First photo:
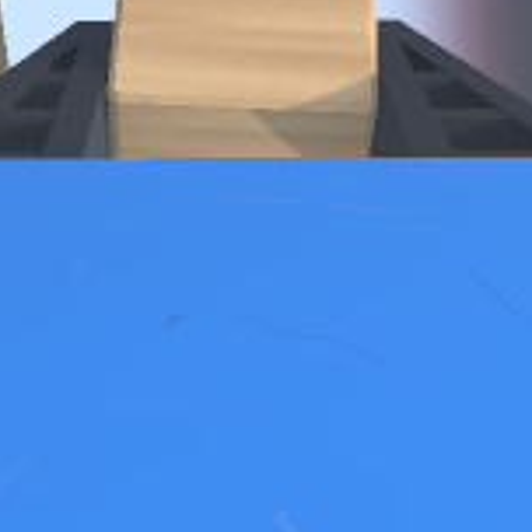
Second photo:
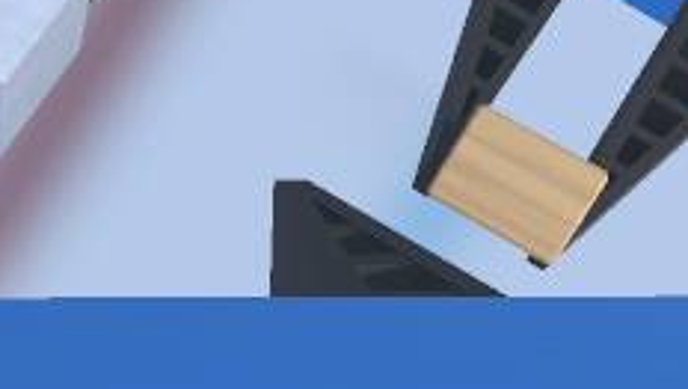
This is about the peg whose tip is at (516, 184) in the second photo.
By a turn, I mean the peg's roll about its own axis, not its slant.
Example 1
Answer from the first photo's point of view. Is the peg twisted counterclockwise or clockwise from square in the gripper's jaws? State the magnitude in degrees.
2° clockwise
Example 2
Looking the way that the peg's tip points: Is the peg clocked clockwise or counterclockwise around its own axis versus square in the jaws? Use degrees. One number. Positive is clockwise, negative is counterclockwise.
+2
